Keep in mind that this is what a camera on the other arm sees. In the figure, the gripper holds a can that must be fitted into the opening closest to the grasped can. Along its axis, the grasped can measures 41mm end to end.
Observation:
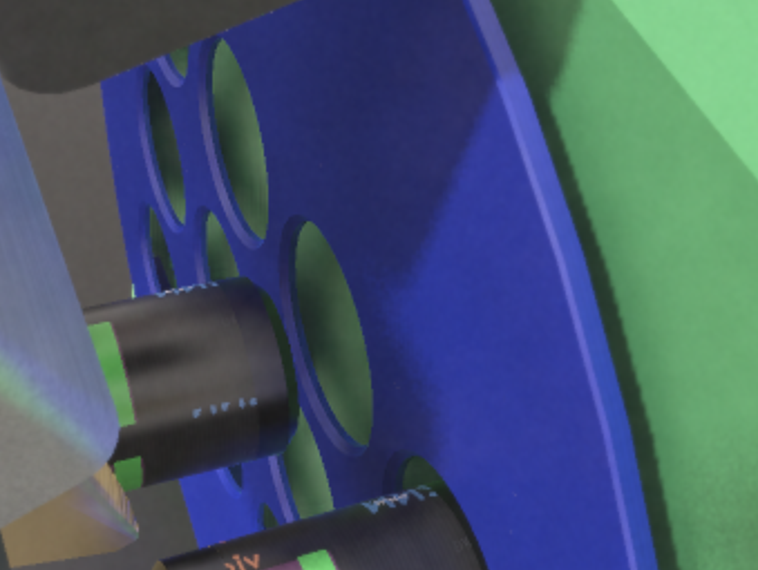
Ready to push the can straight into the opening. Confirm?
Yes. It's lined up and straight, so push it straight in.
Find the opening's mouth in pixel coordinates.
[322, 336]
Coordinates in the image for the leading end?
[273, 361]
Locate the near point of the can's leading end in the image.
[292, 357]
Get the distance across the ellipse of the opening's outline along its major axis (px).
233 px
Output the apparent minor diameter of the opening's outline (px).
68 px
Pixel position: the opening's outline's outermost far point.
[292, 344]
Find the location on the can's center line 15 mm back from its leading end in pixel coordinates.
[168, 384]
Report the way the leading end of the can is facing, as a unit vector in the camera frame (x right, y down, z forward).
[0.96, -0.20, 0.21]
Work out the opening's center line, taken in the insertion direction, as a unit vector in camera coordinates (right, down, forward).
[0.95, -0.22, 0.23]
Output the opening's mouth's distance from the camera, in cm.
17.7 cm
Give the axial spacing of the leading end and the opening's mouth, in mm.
7.6 mm
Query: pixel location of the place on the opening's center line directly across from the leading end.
[271, 349]
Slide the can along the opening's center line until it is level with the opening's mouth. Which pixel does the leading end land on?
[324, 348]
